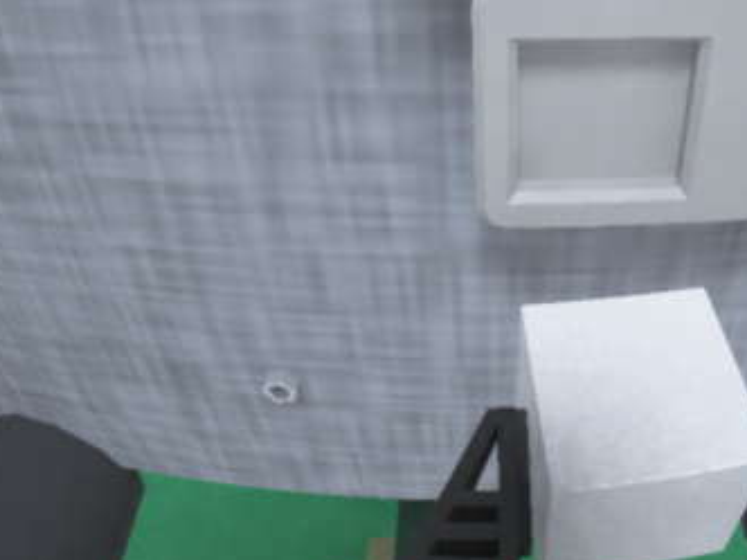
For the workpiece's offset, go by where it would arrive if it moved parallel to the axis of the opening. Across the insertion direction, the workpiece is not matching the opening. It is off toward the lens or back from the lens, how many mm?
Back from the lens, 27.5 mm.
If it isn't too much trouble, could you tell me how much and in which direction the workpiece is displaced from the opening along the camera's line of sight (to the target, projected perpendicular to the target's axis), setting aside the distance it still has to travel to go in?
27.5 mm away from the camera
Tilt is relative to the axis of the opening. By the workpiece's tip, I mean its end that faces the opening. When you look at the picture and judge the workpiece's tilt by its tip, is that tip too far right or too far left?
The tip is too far left.
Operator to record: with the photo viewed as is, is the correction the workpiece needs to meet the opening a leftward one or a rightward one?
Rightward
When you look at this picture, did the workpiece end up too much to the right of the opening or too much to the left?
left
